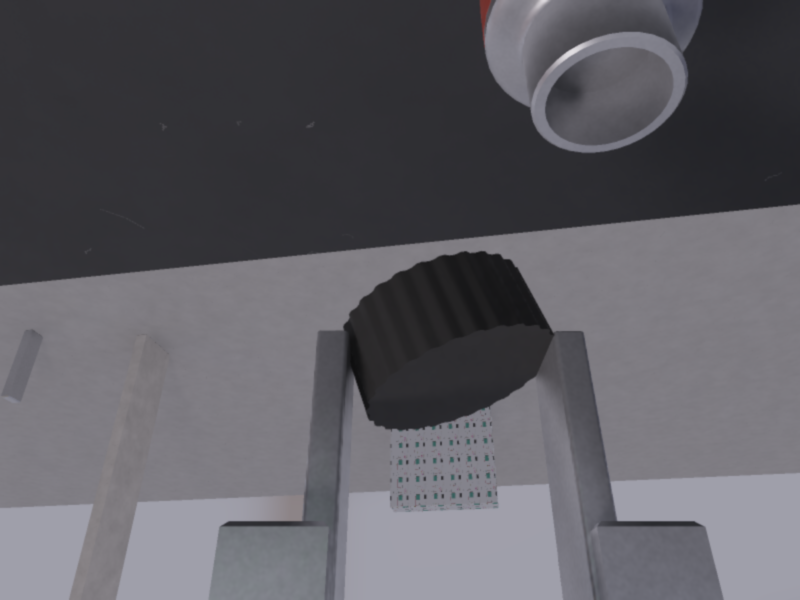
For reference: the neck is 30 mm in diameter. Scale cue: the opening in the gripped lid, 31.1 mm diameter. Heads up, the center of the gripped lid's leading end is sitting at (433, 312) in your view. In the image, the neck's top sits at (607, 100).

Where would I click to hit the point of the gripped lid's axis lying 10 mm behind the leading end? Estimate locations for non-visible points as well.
(451, 355)
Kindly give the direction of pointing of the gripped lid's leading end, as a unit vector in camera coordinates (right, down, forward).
[-0.32, -0.79, 0.52]
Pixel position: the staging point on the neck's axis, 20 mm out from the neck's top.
(627, 175)
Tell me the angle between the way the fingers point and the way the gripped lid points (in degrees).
18.9
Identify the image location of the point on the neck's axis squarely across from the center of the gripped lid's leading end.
(647, 251)
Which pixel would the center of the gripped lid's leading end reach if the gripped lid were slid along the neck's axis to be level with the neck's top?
(428, 172)
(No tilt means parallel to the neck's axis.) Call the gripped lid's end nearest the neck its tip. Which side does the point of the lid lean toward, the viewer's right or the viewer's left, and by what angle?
The viewer's left, 18.7°
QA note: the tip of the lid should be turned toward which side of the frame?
Right
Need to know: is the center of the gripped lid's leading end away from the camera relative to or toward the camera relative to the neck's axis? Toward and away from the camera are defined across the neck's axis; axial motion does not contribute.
away
